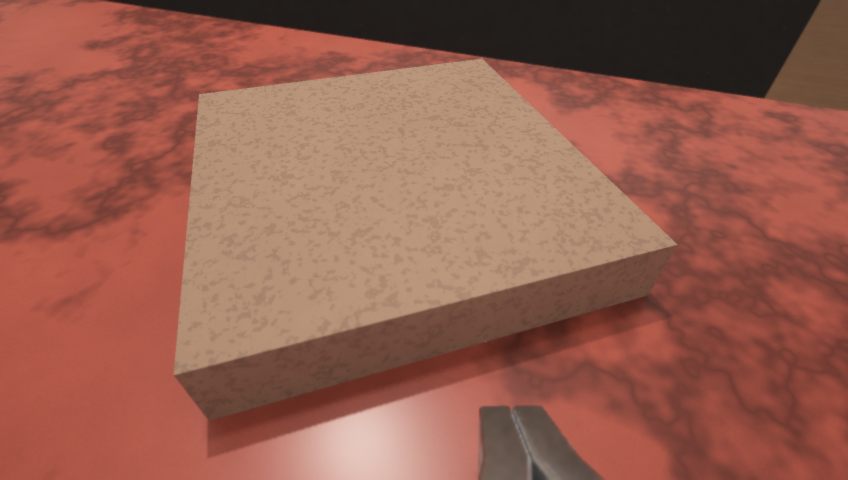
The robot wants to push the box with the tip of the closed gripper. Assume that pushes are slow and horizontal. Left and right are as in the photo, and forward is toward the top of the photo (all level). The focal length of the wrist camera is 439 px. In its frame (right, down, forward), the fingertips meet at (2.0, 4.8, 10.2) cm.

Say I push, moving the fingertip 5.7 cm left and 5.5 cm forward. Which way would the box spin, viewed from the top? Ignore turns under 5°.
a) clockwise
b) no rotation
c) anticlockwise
a
